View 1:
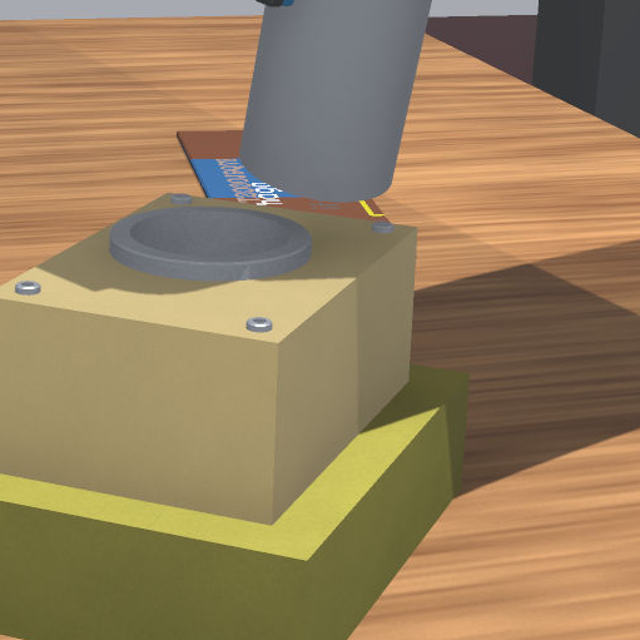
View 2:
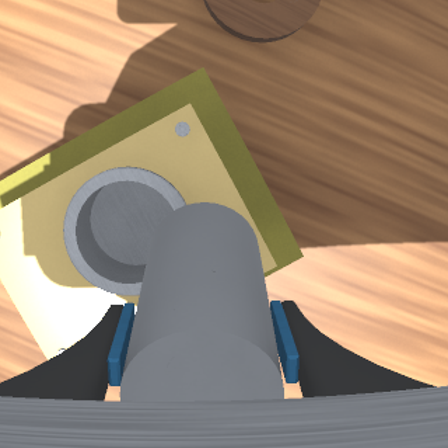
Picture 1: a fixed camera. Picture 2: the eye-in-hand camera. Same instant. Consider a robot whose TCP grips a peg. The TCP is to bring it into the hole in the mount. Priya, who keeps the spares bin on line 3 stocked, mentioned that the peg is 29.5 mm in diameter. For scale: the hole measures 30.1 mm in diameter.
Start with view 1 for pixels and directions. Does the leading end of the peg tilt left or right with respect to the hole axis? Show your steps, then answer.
Leading end at (316, 166)
30 mm back along its center line: (345, 17)
If it were straight, that would be at (322, 7)
The difference has a component of 22.3 px right
At about 5.46 px/mm, that's 22.3 / 5.46 = 4.1 mm
Its back end leans asin(4.1 / 30) = 8° that way, so its leading end points left
Answer: left
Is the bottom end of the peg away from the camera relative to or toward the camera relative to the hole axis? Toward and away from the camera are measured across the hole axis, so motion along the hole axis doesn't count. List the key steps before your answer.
Leading end at (316, 166), hole at (211, 233)
Gap along the axis ≈ 10.5 mm
Pushed straight in, it lands at (313, 219)
Its miss has a component of 16.9 px away from the camera
Scale that way ≈ 1.47 px/mm
Offset = 16.9 / 1.47 = 11.5 mm
Answer: away
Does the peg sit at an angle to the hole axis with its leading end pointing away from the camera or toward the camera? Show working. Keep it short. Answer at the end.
If it were straight, the peg would be seen about 76° from end-on
It's seen about 66° from end-on
Its back end leans 76 - 66 = 10° toward the camera, so its leading end points away from the camera
Answer: away
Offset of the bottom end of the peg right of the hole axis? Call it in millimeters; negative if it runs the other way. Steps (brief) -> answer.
Leading end at (316, 166), hole at (211, 233)
Gap along the axis ≈ 10.5 mm
Pushed straight in, it lands at (313, 219)
Its miss has a component of 102.3 px right
Scale that way ≈ 5.3 px/mm
Offset = 102.3 / 5.3 = 19.3 mm
Answer: +19.3
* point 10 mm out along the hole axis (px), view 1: (212, 180)
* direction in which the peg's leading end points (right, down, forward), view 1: [-0.18, 0.85, 0.50]
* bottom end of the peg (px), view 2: (204, 253)
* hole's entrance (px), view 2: (126, 233)
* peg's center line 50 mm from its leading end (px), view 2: (202, 359)
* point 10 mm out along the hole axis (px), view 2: (122, 239)
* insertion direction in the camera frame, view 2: [0.04, -0.08, 1.00]
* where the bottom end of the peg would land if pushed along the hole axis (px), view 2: (204, 246)
